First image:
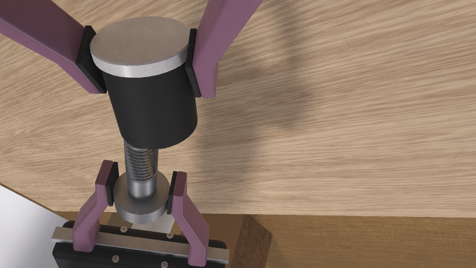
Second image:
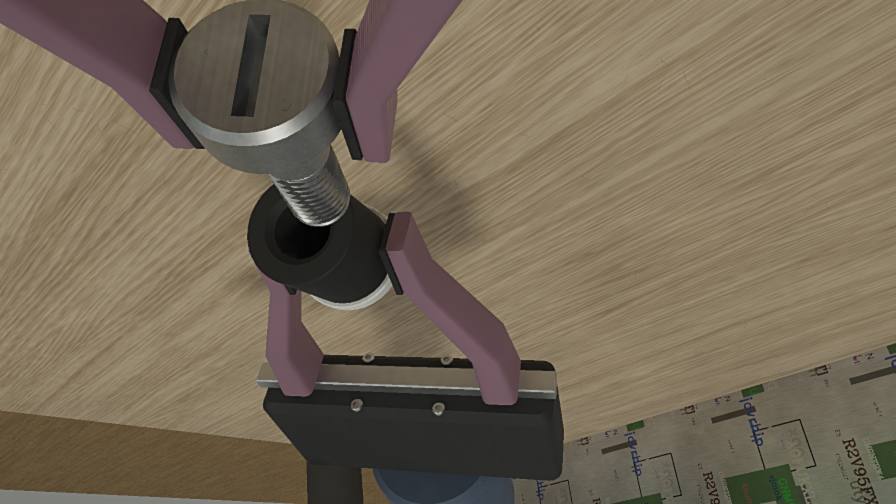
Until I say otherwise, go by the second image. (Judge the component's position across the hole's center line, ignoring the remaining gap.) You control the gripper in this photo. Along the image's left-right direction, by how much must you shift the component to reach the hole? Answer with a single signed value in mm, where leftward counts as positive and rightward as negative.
+11.4 mm
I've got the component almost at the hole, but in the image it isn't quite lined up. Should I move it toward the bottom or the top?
bottom
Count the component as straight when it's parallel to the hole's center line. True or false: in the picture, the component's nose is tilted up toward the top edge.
False
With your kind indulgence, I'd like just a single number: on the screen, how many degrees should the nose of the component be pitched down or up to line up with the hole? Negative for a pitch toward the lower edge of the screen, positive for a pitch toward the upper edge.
+6°
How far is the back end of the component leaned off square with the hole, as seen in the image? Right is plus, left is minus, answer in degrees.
12°
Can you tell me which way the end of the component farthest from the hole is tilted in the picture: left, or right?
Right
